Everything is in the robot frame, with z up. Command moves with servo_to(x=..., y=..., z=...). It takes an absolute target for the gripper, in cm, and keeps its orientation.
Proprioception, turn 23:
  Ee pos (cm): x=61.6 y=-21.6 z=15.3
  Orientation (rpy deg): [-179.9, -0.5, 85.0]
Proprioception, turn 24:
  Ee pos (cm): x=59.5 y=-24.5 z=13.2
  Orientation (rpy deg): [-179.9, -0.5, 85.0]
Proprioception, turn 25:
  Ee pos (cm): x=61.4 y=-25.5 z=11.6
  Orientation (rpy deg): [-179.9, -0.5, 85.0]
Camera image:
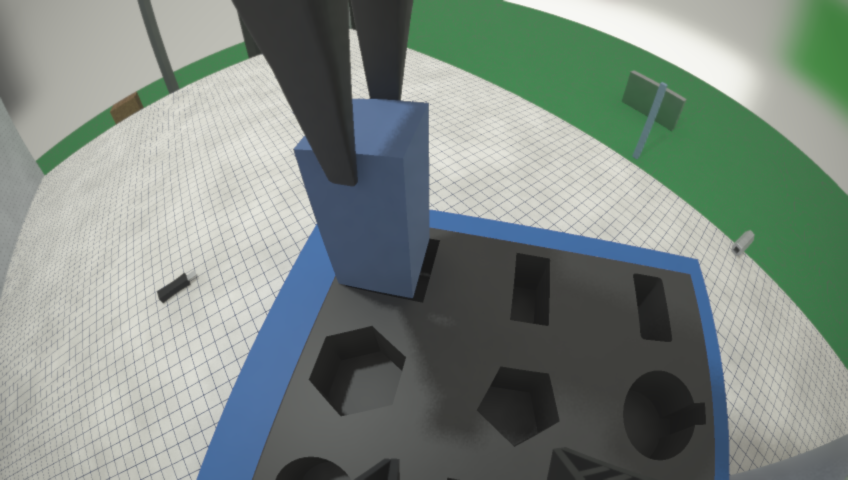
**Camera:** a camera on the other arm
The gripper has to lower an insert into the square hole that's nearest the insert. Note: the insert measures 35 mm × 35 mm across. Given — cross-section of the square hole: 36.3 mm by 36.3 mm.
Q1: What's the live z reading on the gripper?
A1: 11.6
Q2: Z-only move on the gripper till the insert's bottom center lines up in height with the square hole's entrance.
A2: servo_to(x=61.4, y=-25.5, z=11.6)
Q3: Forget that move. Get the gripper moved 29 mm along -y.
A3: servo_to(x=61.4, y=-28.4, z=11.6)
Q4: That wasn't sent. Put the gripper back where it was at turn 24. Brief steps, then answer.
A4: Now at x=61.4 y=-25.5 z=11.6
Move by x=-1.9 y=1.0 z=1.6
x: 61.4 - 1.9 = 59.5
y: -25.5 + 1.0 = -24.5
z: 11.6 + 1.6 = 13.2
So: servo_to(x=59.5, y=-24.5, z=13.2)
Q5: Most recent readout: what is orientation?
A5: [-179.9, -0.5, 85.0]
